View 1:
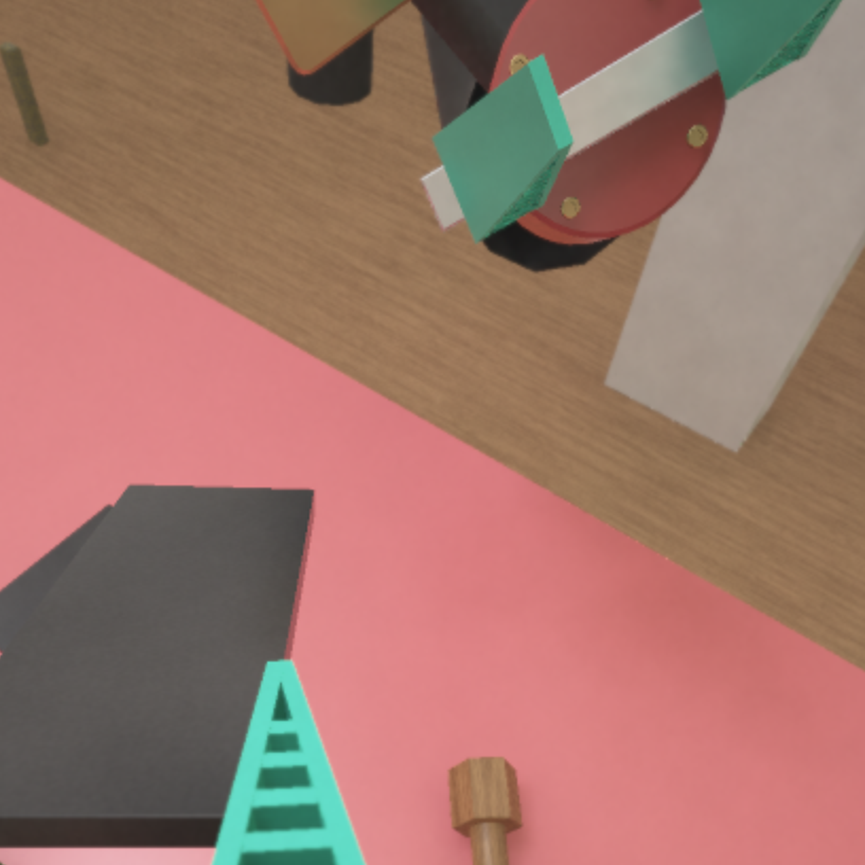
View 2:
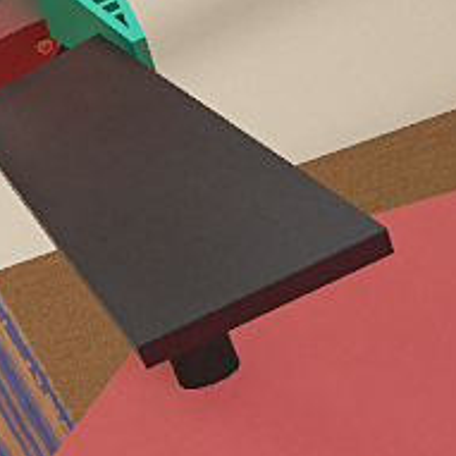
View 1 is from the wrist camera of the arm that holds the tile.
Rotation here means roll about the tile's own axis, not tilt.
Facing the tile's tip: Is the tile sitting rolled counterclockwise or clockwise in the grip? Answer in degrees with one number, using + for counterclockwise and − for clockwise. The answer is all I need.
5
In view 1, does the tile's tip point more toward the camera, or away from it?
Away
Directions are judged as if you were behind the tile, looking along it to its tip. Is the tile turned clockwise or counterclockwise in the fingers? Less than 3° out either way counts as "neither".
Clockwise
